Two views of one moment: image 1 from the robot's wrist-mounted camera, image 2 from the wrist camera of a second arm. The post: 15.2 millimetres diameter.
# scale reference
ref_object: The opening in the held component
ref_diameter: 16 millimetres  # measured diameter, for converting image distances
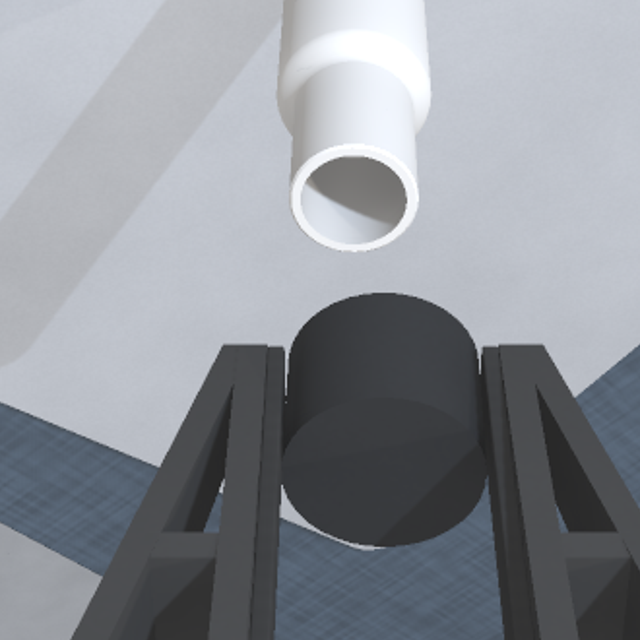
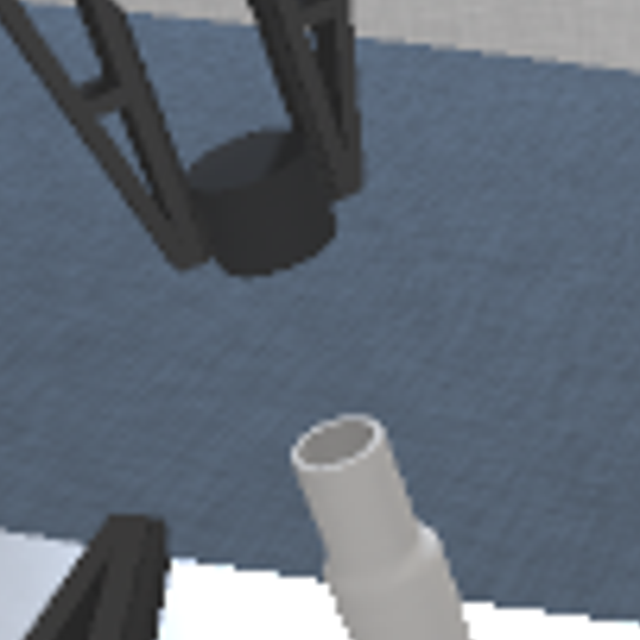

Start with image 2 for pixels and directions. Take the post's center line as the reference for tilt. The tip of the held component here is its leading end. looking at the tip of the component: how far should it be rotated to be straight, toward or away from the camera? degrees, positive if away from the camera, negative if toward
-2.4°
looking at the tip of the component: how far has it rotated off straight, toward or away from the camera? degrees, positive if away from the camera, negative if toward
+2.4°
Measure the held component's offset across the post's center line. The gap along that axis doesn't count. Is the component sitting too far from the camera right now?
Yes
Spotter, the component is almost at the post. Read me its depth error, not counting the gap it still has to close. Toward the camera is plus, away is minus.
-3.5 mm
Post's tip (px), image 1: (353, 200)
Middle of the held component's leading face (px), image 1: (383, 365)
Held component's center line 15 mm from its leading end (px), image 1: (383, 474)
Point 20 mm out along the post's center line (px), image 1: (353, 304)
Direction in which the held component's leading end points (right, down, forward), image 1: [0.02, -0.54, 0.84]
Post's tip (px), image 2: (336, 442)
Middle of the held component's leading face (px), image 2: (277, 245)
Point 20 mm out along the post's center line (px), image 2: (296, 336)
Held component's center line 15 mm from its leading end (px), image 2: (246, 158)
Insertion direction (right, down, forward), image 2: [0.28, 0.86, 0.43]
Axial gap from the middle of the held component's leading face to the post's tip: 3.37 cm
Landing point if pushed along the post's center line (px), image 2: (345, 427)
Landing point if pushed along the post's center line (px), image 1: (379, 179)
